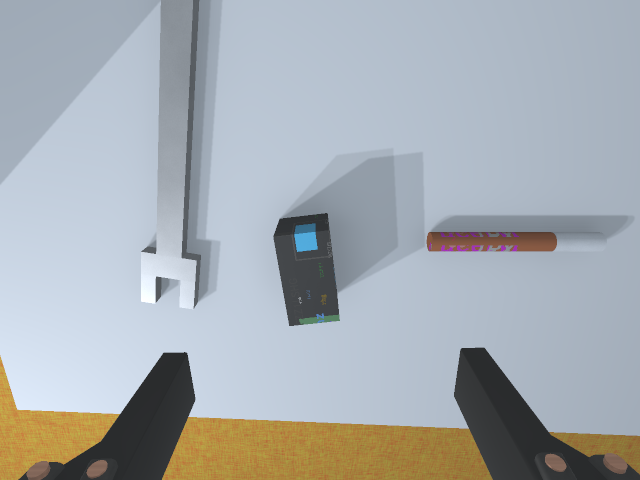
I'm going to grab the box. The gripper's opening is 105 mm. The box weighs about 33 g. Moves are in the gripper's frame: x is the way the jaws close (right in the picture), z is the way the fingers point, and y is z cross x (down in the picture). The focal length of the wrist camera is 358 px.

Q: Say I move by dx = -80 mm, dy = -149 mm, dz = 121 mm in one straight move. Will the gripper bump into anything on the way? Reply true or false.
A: false

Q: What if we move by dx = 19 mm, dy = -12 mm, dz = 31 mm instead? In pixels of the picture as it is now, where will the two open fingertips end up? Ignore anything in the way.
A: [250, 307] and [476, 304]

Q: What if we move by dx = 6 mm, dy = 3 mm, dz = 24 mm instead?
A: [222, 344] and [450, 340]
